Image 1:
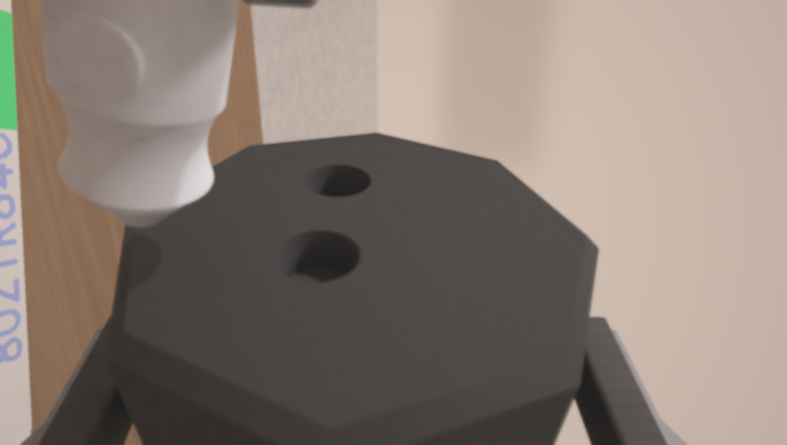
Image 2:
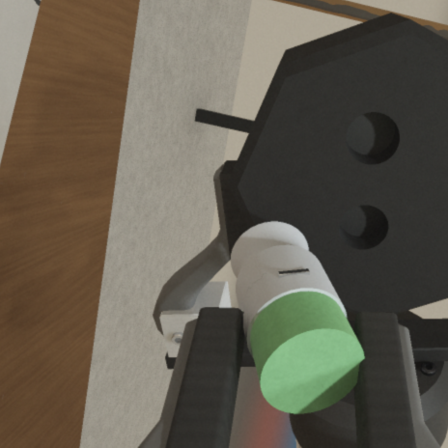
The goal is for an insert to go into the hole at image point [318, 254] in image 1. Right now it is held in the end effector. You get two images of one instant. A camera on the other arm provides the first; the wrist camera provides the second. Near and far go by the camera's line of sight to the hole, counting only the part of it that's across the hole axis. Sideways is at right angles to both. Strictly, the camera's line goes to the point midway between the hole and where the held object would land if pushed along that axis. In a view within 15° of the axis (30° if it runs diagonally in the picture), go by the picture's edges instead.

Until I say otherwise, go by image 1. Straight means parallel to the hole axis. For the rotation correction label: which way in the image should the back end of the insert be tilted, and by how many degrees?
Left, 14.0°
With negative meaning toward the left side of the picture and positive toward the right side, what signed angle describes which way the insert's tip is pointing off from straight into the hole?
-14.0°
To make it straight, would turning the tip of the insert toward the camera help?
Yes
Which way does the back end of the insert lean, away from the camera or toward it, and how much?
Toward the camera, 5.9 degrees.
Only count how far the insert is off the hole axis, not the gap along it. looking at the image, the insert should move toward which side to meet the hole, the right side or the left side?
the right side
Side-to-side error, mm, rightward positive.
-21 mm
